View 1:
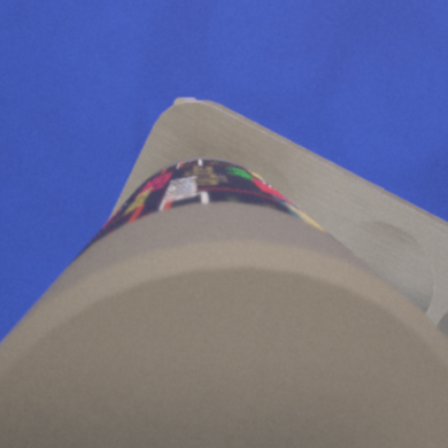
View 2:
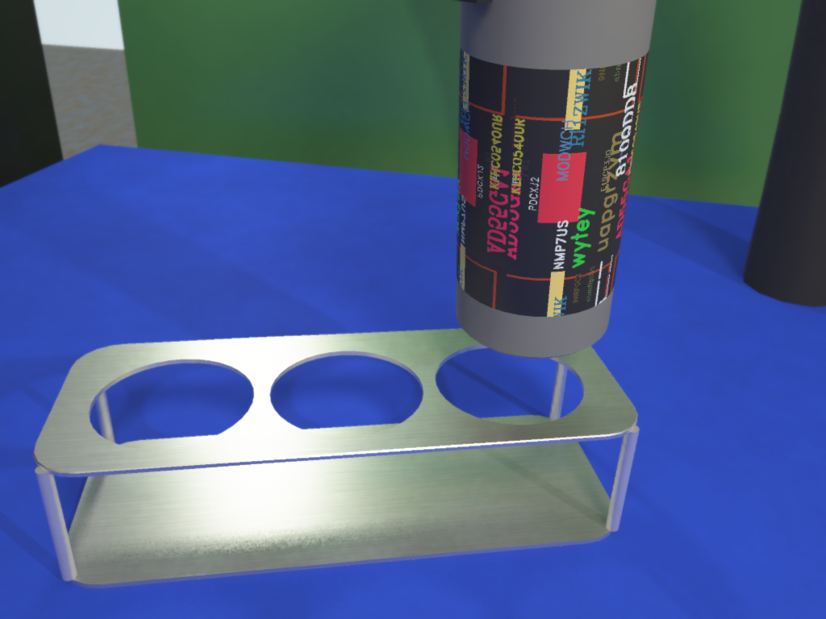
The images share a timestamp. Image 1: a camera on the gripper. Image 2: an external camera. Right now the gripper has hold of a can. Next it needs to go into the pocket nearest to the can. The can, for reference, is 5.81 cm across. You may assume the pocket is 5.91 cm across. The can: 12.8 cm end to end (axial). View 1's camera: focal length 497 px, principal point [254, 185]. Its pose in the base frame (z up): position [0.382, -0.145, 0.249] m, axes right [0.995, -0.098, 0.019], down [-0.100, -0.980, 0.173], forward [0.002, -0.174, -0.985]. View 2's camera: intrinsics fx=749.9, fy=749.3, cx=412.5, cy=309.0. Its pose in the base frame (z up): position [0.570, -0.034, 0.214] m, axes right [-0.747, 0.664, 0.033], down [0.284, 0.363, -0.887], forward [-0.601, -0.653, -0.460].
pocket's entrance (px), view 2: [509, 380]
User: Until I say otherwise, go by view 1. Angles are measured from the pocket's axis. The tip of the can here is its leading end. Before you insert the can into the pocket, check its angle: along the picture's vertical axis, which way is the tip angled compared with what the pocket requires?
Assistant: Down
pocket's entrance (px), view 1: [228, 221]
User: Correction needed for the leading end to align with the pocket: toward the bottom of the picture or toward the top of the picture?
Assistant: down
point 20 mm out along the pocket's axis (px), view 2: [513, 337]
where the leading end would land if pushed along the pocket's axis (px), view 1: [210, 219]
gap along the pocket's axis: 27 mm
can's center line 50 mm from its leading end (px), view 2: [540, 197]
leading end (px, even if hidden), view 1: [205, 237]
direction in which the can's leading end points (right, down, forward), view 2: [0.02, 0.84, 0.54]
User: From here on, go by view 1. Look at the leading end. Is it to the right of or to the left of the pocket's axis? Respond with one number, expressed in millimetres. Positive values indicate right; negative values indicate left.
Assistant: -7
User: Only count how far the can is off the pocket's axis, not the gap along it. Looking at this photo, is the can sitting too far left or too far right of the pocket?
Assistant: It's sitting too far left.
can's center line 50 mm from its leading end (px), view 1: [208, 283]
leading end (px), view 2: [530, 316]
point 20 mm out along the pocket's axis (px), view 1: [226, 234]
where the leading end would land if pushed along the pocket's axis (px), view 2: [523, 376]
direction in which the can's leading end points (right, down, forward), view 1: [-0.12, -0.12, 0.99]
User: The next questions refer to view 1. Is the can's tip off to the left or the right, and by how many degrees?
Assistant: The left, 5.7°
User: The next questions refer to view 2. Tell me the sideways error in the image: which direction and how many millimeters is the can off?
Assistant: Right, 6 mm
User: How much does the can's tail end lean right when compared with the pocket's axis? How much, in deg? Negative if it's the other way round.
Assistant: -1.9
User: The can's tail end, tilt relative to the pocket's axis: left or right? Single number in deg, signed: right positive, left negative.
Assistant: -1.9
